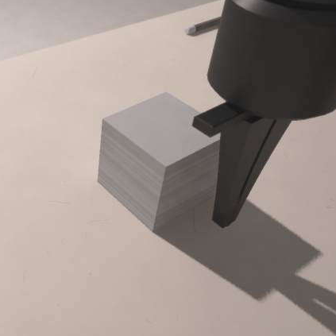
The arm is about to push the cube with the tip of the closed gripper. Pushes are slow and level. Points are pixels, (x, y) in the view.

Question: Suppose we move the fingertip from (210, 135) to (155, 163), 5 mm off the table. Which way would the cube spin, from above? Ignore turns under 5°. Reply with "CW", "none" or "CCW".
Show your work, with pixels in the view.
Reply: In the view, it goes mostly left.
The center of mass is at (159, 159). Projected to the push's height, it's at (154, 184).
The push's line passes above the center of mass.
Pushing left, above the center of mass, turns it counterclockwise.
Answer: CCW
